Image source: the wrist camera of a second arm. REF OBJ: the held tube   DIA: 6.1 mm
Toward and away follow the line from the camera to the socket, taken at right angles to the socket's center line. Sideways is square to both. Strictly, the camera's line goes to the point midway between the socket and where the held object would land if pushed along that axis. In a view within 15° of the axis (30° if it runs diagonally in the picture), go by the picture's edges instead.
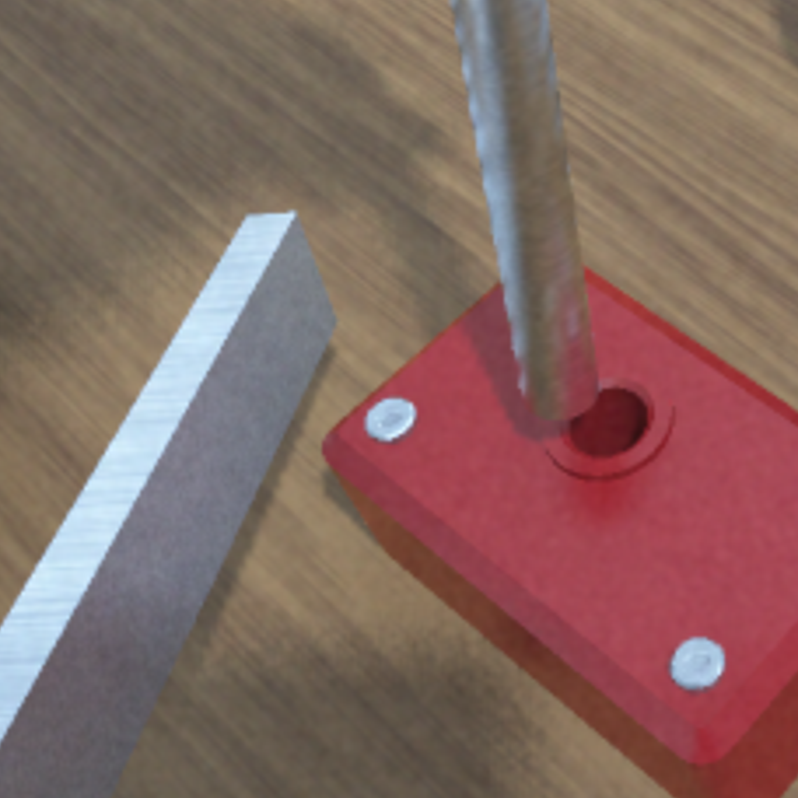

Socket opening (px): (606, 417)
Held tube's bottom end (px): (561, 391)
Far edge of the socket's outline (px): (594, 387)
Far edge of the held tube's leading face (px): (550, 366)
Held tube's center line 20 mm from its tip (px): (531, 205)
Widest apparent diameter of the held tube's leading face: 78 px
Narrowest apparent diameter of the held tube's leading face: 55 px
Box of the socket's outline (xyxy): [566, 383, 646, 453]
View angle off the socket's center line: 34°
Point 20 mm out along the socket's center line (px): (554, 278)
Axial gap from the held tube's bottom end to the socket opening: 7.2 mm
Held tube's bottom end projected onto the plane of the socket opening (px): (580, 437)
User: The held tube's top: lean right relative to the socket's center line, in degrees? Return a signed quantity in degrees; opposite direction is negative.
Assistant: 9
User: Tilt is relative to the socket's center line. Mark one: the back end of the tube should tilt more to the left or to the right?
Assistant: left
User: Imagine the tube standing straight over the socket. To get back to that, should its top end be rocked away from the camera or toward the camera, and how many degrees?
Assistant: Toward the camera, 7 degrees.
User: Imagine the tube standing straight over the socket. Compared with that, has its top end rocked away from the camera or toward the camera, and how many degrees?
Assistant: Away from the camera, 7 degrees.
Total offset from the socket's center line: 2.7 mm
